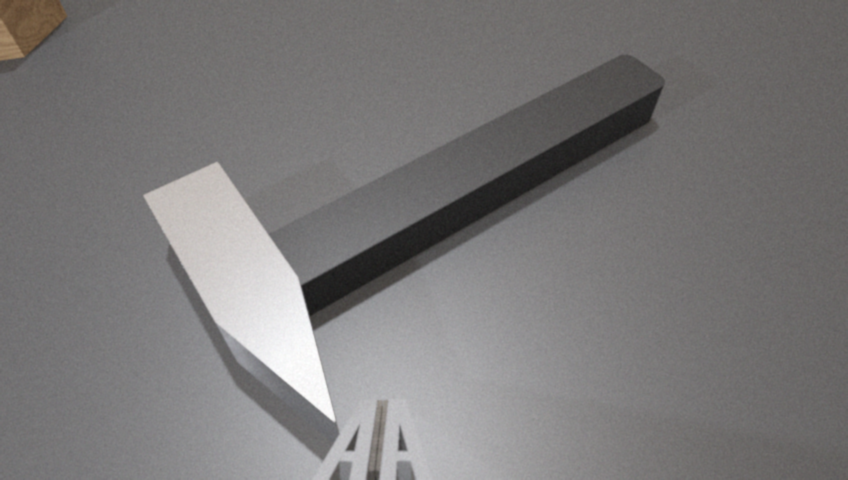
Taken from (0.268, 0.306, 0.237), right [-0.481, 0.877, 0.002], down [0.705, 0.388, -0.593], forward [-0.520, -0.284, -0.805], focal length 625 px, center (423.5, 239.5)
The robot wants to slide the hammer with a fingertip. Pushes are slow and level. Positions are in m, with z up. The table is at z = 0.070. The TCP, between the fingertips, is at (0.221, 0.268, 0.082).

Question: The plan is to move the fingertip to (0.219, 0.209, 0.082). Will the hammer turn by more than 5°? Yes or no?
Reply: Yes
